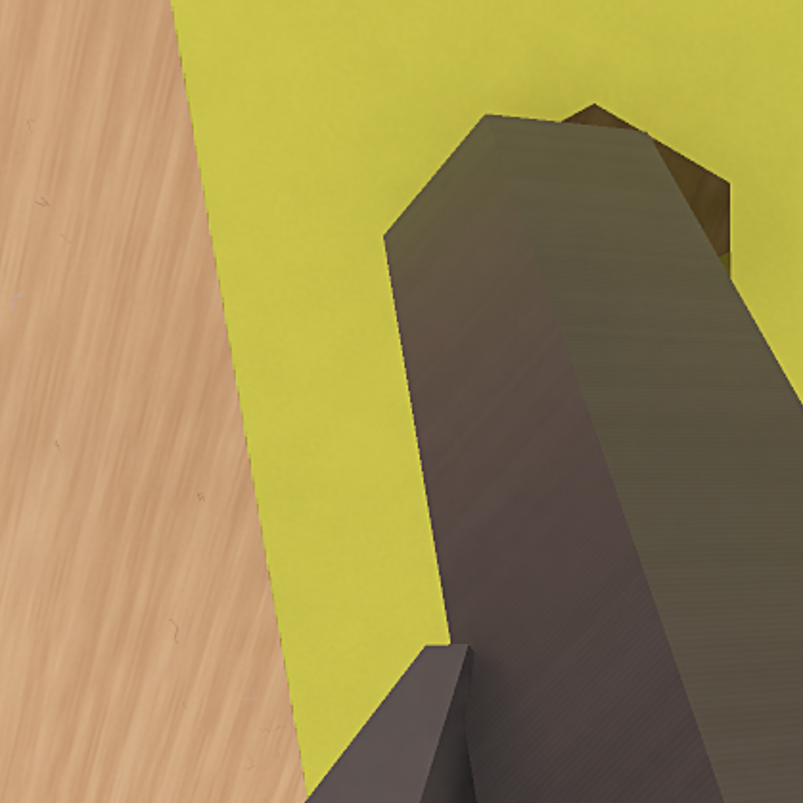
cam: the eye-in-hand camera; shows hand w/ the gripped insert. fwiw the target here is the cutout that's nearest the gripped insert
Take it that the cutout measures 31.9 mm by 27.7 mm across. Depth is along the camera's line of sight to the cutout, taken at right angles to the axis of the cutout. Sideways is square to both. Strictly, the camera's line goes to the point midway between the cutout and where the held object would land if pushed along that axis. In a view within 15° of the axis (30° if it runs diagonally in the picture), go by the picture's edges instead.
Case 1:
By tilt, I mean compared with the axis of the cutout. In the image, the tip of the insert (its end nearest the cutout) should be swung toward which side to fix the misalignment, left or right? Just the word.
right
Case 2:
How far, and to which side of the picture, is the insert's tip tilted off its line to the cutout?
23° to the left
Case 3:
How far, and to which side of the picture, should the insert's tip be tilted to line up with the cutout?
23° to the right
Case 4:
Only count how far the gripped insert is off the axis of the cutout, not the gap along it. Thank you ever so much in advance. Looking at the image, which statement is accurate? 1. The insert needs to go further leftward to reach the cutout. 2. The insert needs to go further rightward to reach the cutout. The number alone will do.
2
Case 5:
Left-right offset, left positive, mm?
5.4 mm
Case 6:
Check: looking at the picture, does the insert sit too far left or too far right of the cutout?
Too far left
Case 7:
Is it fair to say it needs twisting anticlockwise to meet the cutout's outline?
No
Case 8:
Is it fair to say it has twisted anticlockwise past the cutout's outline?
Yes
